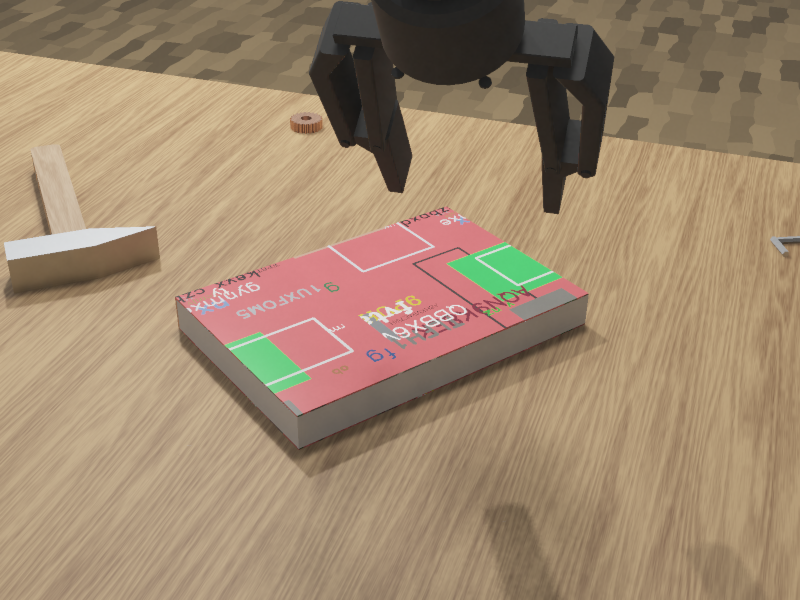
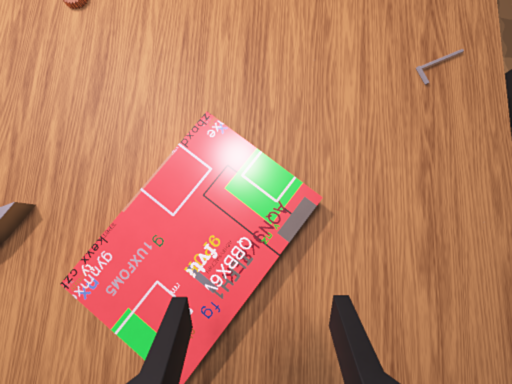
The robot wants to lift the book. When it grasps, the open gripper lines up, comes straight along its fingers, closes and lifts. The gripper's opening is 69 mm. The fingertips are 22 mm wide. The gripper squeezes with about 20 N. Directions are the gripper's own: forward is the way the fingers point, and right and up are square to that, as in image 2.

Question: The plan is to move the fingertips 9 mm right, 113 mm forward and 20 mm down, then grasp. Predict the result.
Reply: A finger hits the book on the way in.

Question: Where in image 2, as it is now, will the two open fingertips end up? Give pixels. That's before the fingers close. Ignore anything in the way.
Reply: (230, 222) and (307, 221)

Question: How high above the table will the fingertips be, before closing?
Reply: 12 mm
